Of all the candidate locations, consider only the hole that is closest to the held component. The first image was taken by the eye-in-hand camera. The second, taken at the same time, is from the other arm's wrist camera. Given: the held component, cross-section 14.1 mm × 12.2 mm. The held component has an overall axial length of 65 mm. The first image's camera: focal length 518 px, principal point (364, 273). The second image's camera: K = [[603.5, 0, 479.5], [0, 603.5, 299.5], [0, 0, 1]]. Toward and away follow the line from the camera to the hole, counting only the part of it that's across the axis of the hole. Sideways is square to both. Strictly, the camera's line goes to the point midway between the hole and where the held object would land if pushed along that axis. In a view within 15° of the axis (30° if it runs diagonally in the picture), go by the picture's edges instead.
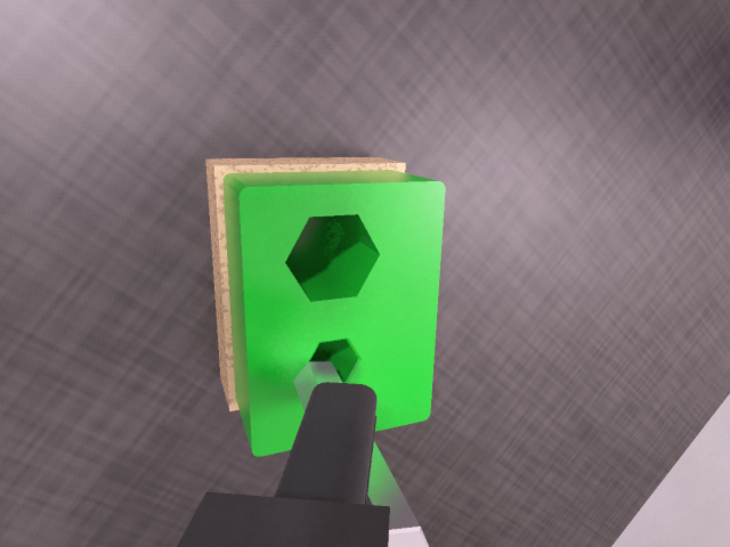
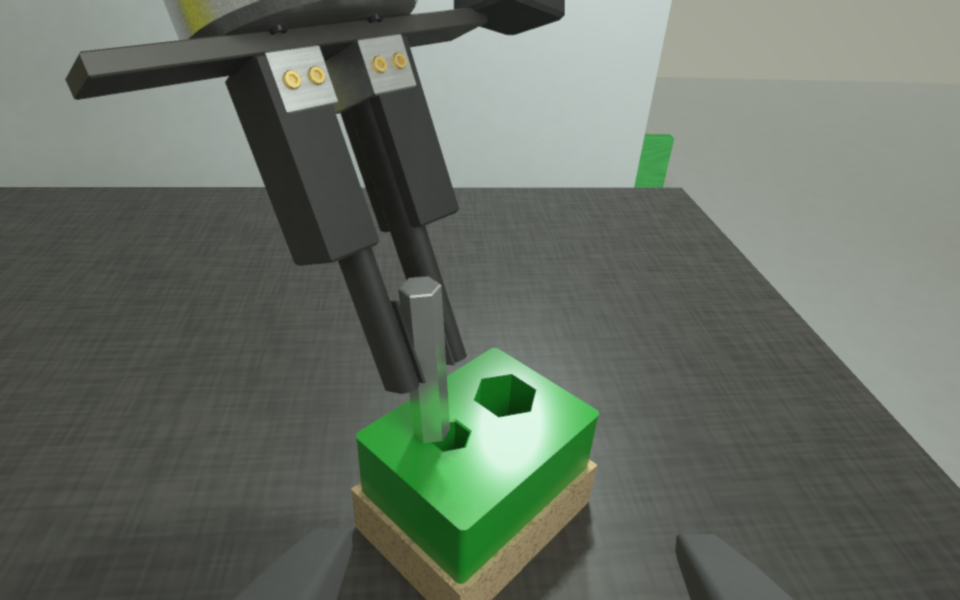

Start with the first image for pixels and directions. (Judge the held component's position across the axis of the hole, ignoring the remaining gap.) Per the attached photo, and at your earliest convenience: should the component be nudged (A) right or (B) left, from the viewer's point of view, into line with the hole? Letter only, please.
A
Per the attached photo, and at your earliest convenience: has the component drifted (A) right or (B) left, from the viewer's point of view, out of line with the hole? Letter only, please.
B
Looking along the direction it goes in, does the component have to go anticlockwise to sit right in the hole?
Yes
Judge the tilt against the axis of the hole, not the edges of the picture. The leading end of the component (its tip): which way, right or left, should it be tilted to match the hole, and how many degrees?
Left, 4°
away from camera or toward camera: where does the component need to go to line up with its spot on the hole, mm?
toward camera, 0.7 mm
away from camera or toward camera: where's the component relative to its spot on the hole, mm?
away from camera, 0.7 mm
